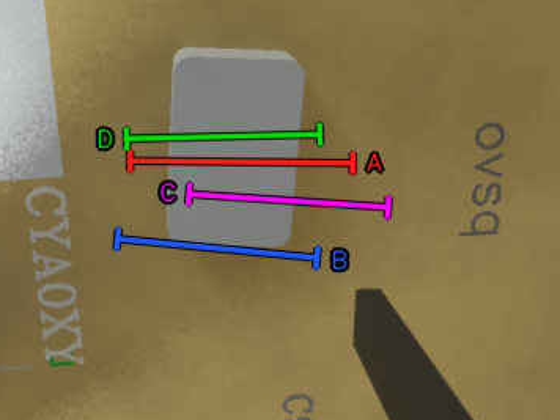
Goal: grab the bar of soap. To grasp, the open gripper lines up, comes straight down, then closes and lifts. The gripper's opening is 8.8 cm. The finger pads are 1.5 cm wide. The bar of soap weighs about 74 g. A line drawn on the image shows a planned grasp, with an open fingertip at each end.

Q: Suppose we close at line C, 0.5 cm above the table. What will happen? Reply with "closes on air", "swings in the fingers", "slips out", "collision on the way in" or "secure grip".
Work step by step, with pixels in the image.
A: Open fingertips: (189, 194) and (388, 207)
Way in: a finger hits the bar of soap at (175, 224).
Answer: collision on the way in
